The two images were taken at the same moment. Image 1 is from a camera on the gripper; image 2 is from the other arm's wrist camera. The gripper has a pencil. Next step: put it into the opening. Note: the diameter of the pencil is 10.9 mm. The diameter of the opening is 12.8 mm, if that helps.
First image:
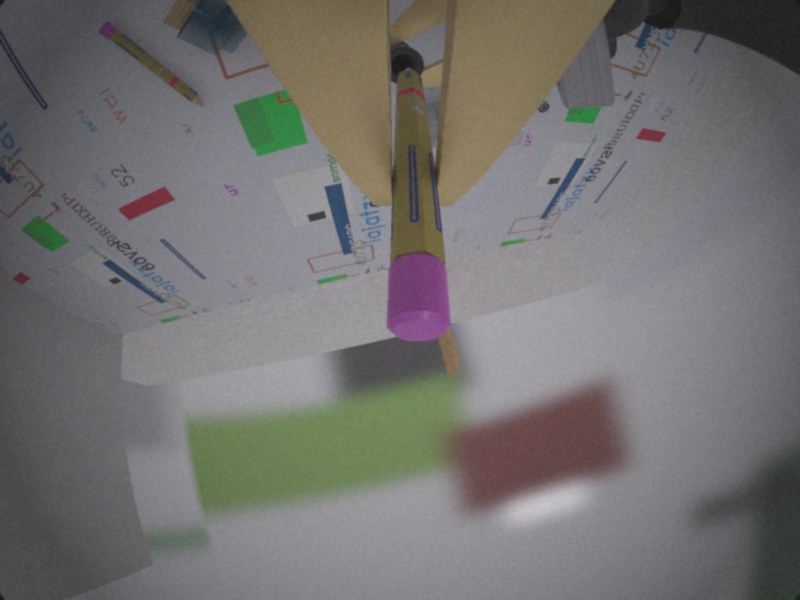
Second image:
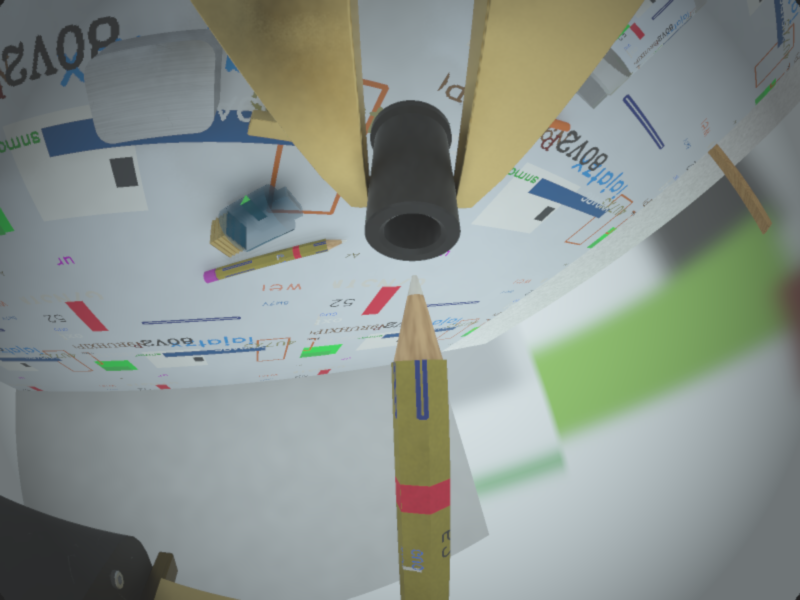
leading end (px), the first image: (408, 69)
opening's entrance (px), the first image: (403, 65)
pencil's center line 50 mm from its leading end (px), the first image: (410, 110)
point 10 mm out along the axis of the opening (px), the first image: (407, 68)
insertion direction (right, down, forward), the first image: [-0.16, -0.78, 0.60]
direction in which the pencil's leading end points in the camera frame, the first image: [0.01, -0.87, 0.50]
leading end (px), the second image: (414, 275)
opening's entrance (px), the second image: (412, 236)
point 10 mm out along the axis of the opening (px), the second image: (412, 275)
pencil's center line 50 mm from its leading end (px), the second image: (423, 523)
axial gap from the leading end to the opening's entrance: 10.3 mm
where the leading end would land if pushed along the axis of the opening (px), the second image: (414, 235)
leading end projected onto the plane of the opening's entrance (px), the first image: (404, 65)
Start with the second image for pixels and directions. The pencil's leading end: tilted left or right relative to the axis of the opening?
left
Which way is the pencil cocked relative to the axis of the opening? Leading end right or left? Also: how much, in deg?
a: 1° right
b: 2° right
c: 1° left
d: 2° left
d
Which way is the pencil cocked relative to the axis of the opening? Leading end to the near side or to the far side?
near side
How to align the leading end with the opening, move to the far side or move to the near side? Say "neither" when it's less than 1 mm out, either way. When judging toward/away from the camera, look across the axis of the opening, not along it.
neither
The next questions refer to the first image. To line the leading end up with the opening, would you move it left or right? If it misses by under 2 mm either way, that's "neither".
neither
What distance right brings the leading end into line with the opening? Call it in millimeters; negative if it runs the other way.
-0.5
